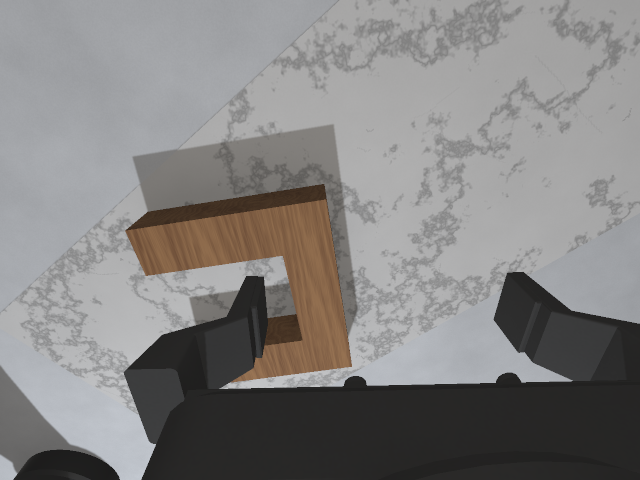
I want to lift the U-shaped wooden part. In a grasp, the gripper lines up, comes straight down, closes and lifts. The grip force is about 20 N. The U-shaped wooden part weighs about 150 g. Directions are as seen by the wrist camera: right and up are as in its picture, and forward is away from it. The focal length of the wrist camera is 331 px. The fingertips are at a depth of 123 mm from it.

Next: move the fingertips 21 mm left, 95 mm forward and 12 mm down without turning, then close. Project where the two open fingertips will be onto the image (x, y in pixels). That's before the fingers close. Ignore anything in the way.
(258, 291) and (390, 289)

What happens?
It's held firmly, and lifts cleanly.
